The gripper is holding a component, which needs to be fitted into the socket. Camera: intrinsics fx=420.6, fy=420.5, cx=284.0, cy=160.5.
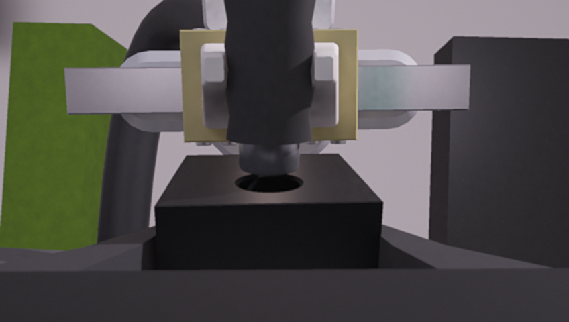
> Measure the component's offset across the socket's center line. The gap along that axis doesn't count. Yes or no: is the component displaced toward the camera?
No
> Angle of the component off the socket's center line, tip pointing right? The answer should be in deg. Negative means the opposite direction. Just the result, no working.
0
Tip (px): [269, 167]
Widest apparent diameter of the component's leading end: 57 px
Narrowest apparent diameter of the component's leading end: 15 px
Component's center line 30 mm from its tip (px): [269, 11]
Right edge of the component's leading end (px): [297, 167]
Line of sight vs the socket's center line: 73°
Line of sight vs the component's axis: 75°
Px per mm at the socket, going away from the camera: 1.5
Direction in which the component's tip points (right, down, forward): [-0.01, 0.97, 0.24]
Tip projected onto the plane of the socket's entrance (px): [269, 179]
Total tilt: 0°
